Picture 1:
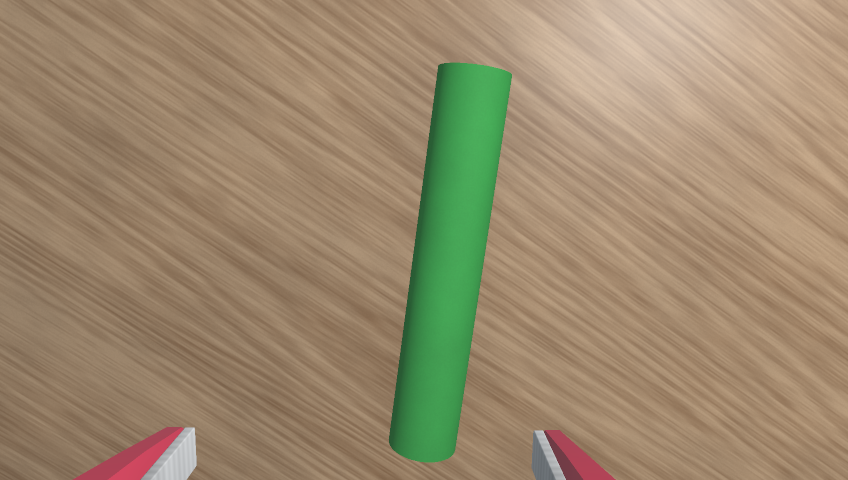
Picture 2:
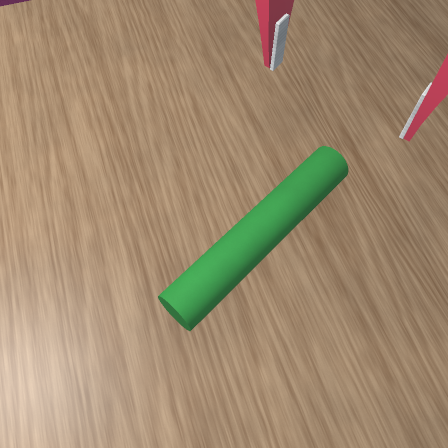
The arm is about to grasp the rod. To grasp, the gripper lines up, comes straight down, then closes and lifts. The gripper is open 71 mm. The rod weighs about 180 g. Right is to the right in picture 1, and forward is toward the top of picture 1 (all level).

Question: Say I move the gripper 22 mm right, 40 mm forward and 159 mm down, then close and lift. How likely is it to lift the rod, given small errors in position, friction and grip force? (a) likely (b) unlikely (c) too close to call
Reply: c

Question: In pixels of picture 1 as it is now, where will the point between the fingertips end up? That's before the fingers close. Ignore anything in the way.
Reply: [438, 201]

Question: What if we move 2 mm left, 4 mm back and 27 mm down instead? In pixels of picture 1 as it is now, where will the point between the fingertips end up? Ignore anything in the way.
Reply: [366, 409]

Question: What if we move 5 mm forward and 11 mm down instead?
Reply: [369, 403]
